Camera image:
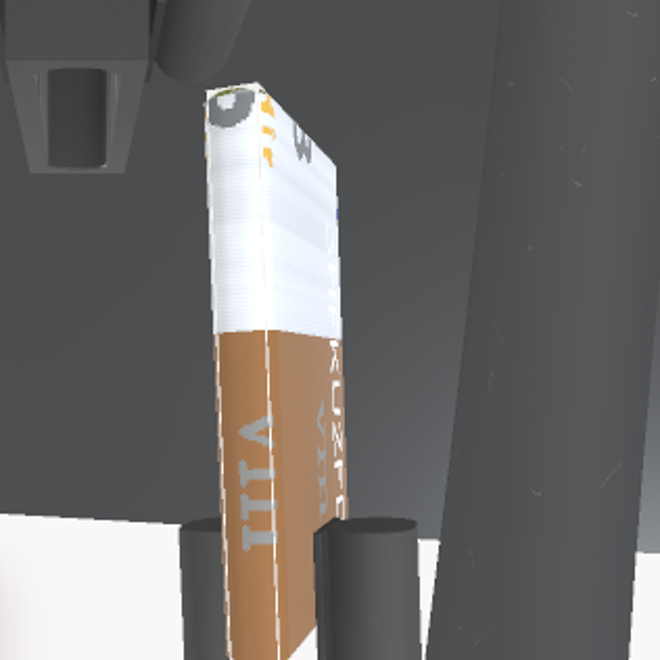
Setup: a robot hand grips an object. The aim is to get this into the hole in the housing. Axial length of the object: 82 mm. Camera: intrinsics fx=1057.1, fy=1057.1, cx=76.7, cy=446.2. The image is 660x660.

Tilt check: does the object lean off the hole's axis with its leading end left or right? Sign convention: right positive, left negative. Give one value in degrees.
-3
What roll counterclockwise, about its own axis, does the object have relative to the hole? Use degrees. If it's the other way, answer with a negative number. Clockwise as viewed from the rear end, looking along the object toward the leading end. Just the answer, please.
23
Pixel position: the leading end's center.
(279, 132)
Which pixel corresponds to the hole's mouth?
(77, 128)
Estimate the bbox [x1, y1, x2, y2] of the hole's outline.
[36, 69, 117, 169]
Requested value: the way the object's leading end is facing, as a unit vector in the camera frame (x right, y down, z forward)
[-0.05, -1.00, -0.05]
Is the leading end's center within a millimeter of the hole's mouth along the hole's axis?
yes
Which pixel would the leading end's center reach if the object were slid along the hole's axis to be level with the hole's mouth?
(279, 126)
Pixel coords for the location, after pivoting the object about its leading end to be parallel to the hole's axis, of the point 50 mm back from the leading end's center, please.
(275, 433)
